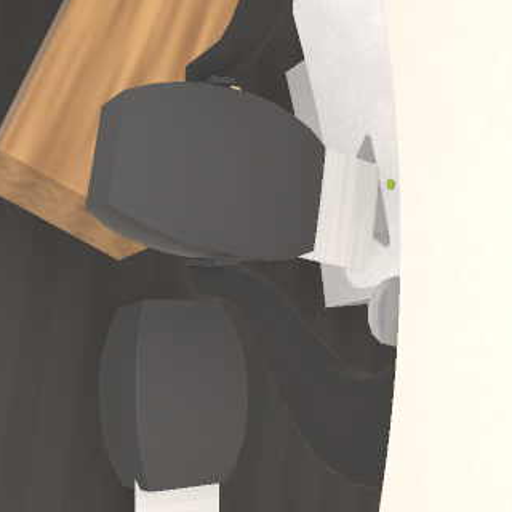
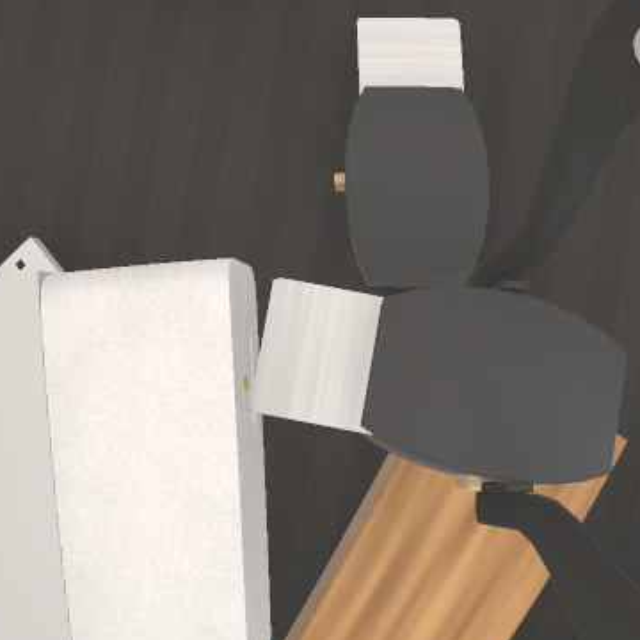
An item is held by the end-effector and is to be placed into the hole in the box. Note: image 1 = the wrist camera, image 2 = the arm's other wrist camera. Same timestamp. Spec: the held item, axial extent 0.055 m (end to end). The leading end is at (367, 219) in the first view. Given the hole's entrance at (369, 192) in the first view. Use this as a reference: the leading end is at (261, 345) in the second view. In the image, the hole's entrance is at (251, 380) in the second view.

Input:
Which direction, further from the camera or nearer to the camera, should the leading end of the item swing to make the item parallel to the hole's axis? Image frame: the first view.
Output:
further
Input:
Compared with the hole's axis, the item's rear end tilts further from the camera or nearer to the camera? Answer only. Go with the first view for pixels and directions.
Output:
further
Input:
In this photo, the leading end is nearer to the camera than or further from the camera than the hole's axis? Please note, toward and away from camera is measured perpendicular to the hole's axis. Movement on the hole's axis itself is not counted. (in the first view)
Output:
nearer
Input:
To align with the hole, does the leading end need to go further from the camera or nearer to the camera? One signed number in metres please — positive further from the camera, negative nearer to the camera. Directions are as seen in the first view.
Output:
0.0014
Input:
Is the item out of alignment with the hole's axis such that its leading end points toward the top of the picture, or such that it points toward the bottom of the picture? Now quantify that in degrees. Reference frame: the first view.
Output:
11° down
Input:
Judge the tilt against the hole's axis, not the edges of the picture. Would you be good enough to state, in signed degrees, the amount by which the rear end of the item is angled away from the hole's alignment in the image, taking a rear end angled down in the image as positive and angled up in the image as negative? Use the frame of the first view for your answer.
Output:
-11°
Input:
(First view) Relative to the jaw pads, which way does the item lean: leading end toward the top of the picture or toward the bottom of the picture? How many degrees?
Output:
10° down
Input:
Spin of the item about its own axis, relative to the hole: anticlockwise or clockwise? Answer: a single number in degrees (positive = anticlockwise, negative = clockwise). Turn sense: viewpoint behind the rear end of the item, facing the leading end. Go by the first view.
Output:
-11
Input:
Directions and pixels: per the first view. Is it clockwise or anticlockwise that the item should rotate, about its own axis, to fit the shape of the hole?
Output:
anticlockwise
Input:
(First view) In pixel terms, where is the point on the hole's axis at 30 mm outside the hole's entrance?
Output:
(251, 188)
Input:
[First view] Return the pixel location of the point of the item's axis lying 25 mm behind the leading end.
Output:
(261, 190)
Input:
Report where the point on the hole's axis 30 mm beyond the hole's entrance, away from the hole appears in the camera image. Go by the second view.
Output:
(451, 375)
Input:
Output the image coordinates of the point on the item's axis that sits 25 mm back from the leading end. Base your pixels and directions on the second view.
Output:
(425, 376)
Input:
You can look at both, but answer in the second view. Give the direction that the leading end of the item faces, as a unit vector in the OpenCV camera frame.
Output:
[-0.98, -0.19, 0.07]
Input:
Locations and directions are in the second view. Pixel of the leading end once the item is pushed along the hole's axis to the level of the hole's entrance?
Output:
(249, 346)
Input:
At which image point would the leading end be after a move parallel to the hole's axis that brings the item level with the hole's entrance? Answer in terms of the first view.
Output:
(373, 219)
